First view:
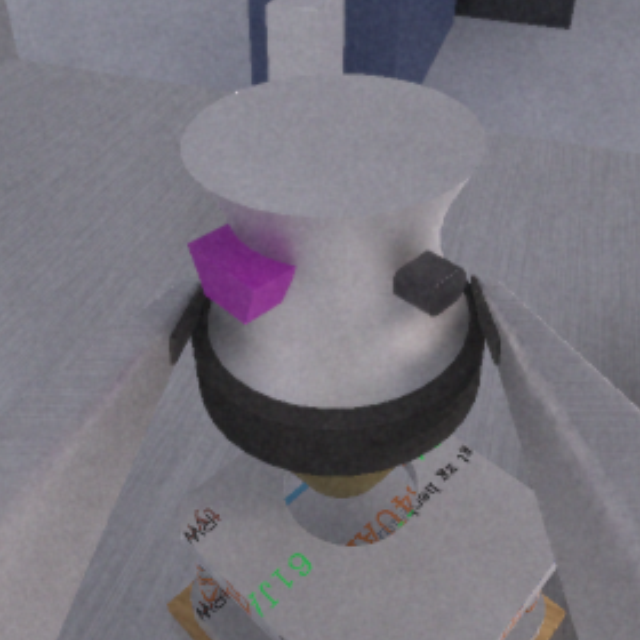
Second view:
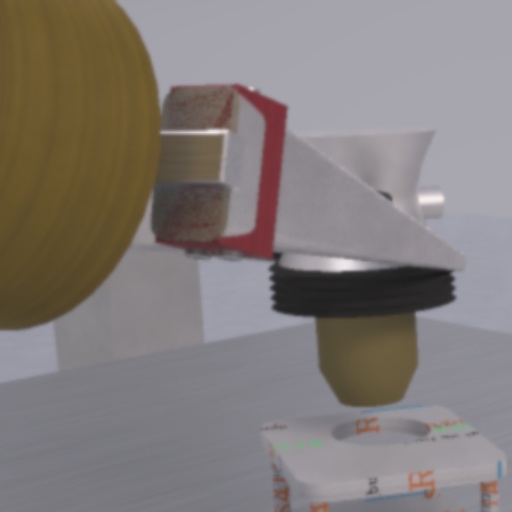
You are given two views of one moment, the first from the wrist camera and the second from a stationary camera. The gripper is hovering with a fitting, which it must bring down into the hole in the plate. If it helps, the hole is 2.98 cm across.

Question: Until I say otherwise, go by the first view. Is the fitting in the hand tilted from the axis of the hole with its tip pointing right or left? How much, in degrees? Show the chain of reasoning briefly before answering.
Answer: Tip at (342, 459)
50 mm back along its center line: (338, 273)
If it were straight, that would be at (348, 273)
The difference has a component of 10.0 px left
At about 5.69 px/mm, that's 10.0 / 5.69 = 1.8 mm
Its tail end leans asin(1.8 / 50) = 2° that way, so its tip points right
Answer: 2° right
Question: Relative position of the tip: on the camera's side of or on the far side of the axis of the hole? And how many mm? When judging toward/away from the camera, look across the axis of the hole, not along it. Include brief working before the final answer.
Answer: The first view: tip at (342, 459), hole at (351, 483)
The second view: tip at (371, 399), hole at (381, 430)
Let g be the gap along the axis, d the offset away from the first view's camera, and s the offset to the right in the first view
s ≈ -2.0 mm
In the first view it looks 4.7 mm out along the axis: 0.59 g + 0.8 d + 0.01 s = 4.7
In the second view it looks 9.5 mm out along the axis: 0.96 g + 0.23 d - 0.16 s = 9.5
Solving: g = 9.9 mm, d = -1.4 mm
Answer: 1.4 mm to the camera's side
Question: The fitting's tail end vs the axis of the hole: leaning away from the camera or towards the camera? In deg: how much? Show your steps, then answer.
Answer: If it were straight, the fitting would be seen about 38° from end-on
It's seen about 38° from end-on
Its tail end leans 38 - 38 = 0°
Answer: 0°
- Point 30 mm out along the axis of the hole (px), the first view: (354, 388)
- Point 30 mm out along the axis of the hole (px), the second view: (377, 332)
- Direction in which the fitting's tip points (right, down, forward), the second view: [0.03, 0.96, 0.26]
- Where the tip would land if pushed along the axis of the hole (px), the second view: (372, 431)
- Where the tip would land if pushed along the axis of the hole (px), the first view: (342, 488)
